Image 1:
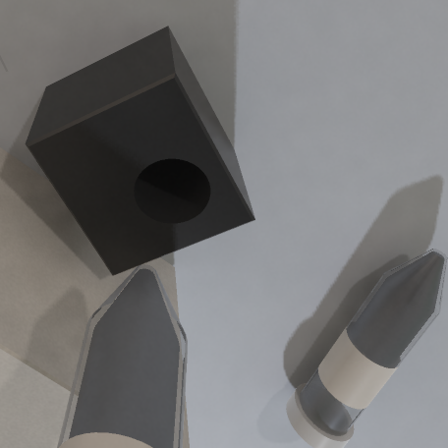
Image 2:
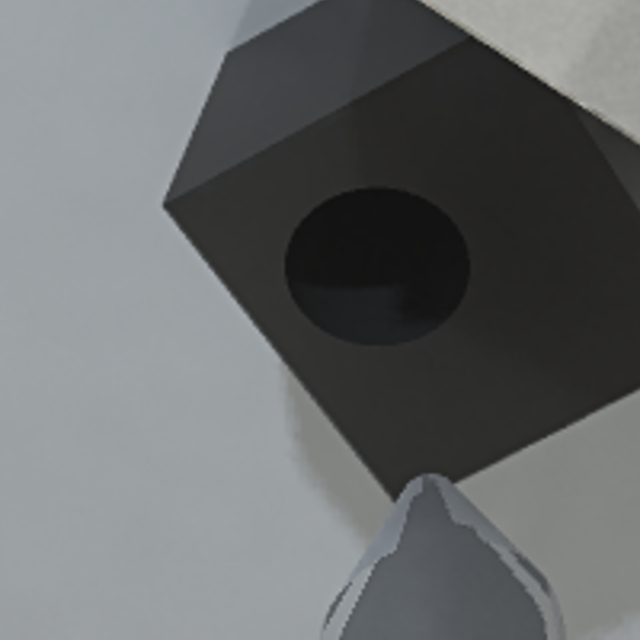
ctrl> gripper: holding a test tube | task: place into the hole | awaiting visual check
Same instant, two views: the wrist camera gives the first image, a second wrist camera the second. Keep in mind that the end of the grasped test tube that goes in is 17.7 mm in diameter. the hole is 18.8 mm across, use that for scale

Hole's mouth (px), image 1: (172, 191)
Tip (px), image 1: (145, 273)
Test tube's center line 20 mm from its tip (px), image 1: (133, 359)
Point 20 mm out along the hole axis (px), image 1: (176, 244)
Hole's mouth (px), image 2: (377, 268)
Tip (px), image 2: (428, 497)
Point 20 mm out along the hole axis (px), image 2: (358, 396)
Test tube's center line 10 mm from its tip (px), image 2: (436, 584)
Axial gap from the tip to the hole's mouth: 31.2 mm
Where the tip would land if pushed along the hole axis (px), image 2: (445, 277)
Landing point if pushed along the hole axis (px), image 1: (144, 185)
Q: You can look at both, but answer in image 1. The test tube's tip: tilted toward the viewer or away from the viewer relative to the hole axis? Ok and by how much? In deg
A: 3° toward
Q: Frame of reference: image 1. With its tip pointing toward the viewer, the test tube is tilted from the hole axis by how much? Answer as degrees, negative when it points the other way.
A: 3
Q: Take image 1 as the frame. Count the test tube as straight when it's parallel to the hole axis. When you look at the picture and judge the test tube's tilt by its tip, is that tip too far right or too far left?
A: The tip is too far right.
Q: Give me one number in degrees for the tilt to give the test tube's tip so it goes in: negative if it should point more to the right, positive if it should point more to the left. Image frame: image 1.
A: +7°
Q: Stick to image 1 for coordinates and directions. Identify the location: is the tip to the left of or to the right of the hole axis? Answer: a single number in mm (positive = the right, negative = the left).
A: -6.6
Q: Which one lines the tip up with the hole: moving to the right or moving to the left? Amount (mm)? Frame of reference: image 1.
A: 6.6 mm right
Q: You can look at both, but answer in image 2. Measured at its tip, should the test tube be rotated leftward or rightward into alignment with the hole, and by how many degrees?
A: Rightward, 6°
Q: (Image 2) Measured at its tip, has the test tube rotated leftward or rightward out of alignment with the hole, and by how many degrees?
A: Leftward, 6°
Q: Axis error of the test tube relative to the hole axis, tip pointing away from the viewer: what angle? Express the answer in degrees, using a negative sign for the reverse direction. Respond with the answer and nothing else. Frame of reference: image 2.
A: 4
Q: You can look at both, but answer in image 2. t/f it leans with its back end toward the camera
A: true
